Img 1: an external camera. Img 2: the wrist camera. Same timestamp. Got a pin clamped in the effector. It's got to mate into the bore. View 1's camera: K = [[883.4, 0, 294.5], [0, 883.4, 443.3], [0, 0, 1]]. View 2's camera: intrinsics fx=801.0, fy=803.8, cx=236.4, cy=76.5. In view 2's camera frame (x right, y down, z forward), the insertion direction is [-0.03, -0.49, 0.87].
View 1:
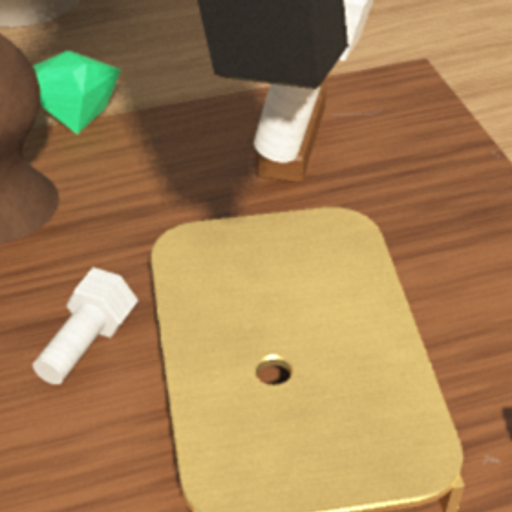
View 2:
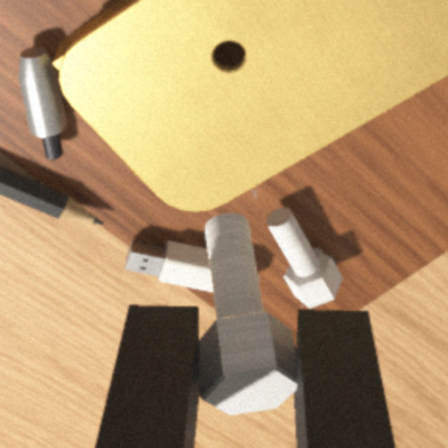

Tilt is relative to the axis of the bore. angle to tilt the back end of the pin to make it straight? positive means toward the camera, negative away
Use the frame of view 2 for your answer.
+14°

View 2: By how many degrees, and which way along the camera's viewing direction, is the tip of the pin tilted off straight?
14° toward the camera

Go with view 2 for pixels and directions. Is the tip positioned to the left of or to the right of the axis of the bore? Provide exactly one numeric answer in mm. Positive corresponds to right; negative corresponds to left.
-2.4

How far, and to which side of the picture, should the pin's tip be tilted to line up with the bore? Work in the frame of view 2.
5° to the right

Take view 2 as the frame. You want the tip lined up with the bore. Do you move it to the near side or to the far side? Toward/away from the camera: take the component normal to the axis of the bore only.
near side
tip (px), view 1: (276, 147)
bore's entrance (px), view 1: (273, 370)
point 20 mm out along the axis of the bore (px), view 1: (273, 315)
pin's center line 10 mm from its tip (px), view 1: (289, 102)
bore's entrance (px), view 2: (229, 56)
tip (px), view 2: (226, 226)
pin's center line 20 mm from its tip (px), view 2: (240, 315)
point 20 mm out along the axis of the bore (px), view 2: (231, 94)
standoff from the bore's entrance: 68.9 mm
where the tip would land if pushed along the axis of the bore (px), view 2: (221, 63)
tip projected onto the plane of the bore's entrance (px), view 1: (277, 378)

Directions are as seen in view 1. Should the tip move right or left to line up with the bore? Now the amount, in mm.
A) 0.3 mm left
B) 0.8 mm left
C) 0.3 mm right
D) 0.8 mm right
B

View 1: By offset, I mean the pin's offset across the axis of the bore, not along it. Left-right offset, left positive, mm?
-0.8 mm
